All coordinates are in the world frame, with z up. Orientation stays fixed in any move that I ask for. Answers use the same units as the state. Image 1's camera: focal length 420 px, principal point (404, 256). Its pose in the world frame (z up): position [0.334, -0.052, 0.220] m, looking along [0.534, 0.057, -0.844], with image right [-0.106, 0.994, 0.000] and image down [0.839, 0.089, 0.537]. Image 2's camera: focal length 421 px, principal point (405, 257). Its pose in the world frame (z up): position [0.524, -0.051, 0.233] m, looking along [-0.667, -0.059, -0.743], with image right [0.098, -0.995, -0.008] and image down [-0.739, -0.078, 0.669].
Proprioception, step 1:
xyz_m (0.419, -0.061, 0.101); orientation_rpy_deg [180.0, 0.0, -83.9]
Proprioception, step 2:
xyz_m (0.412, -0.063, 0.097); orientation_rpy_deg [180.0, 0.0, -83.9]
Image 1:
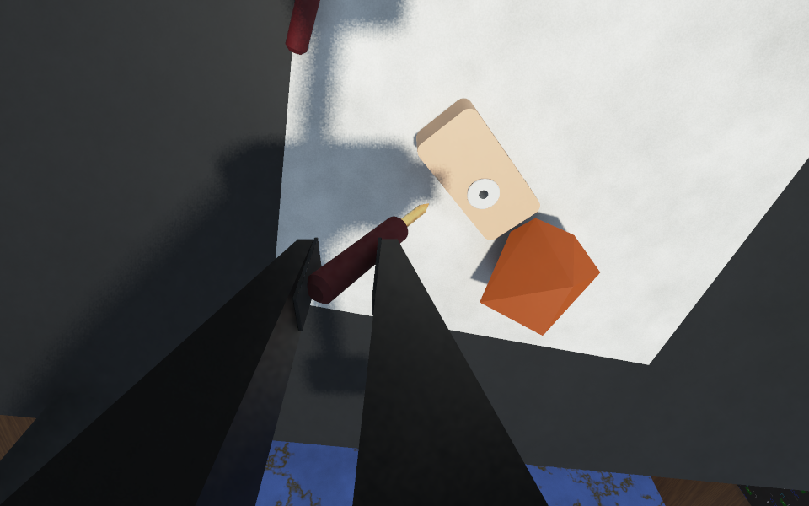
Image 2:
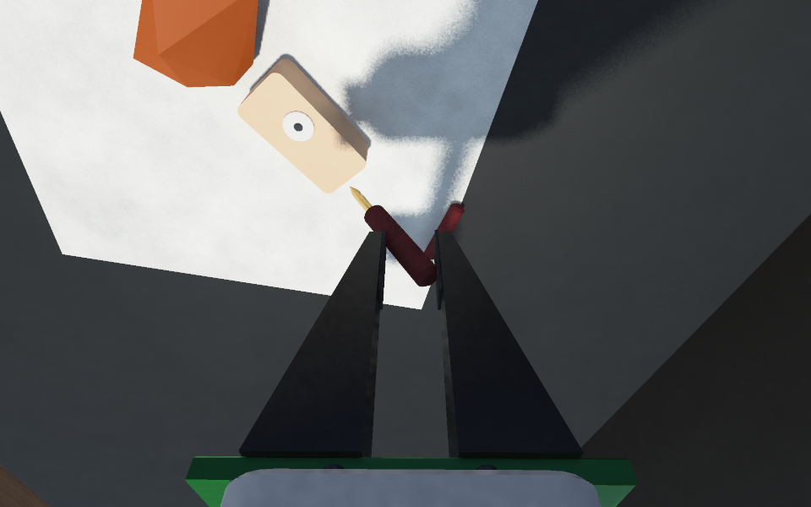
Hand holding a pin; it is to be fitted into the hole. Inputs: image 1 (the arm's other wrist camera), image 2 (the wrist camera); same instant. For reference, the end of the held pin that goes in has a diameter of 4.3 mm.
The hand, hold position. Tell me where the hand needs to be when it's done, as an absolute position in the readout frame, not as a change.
(0.412, -0.063, 0.097)
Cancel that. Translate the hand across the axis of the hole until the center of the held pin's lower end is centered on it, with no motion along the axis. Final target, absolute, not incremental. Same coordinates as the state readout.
(0.422, -0.031, 0.097)
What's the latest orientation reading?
[180.0, 0.0, -83.9]
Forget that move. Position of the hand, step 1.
(0.419, -0.061, 0.101)
